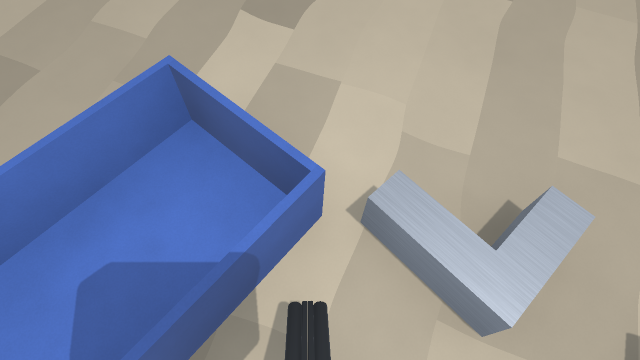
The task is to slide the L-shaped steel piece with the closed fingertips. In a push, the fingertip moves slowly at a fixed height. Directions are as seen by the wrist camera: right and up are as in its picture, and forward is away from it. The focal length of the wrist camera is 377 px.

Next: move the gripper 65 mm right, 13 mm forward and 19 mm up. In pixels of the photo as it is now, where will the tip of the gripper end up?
(458, 262)

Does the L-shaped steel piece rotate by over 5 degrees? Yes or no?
No
